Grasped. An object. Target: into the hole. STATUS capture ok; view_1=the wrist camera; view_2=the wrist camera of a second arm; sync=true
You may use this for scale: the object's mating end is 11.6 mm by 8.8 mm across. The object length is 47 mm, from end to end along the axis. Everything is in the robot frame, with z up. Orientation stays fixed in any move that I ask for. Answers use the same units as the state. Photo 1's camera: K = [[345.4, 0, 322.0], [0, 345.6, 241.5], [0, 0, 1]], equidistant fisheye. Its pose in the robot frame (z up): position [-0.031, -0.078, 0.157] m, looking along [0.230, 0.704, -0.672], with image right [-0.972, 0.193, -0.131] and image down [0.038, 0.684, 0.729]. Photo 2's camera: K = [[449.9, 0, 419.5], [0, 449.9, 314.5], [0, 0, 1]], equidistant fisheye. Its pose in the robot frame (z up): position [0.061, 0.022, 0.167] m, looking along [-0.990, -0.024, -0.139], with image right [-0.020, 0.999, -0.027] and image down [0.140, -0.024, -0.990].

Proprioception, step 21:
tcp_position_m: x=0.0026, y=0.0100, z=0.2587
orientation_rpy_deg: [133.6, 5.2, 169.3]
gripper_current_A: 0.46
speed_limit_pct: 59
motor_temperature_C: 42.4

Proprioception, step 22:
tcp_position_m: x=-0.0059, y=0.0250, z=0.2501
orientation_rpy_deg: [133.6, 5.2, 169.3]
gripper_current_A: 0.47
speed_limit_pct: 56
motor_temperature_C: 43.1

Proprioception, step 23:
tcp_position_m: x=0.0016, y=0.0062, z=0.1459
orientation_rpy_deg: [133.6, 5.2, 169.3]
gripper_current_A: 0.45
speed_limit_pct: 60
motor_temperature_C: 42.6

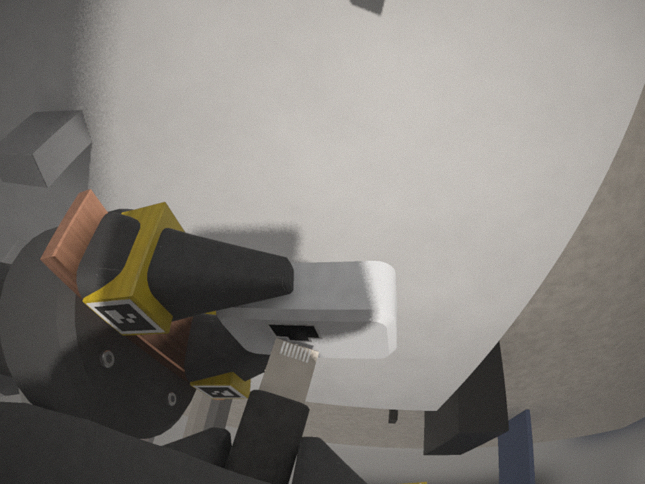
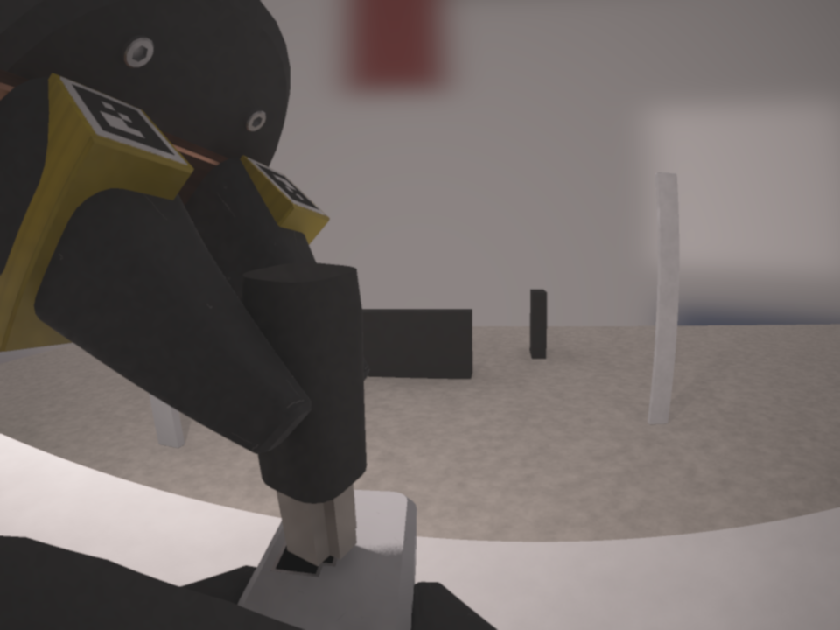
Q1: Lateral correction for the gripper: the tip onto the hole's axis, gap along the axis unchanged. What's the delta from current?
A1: x=-0.0001, y=-0.0039, z=0.0002
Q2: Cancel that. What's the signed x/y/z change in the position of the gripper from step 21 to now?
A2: x=-0.0010, y=-0.0038, z=-0.1128
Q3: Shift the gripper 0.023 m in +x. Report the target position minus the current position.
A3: x=0.0230, y=0.0000, z=0.0000
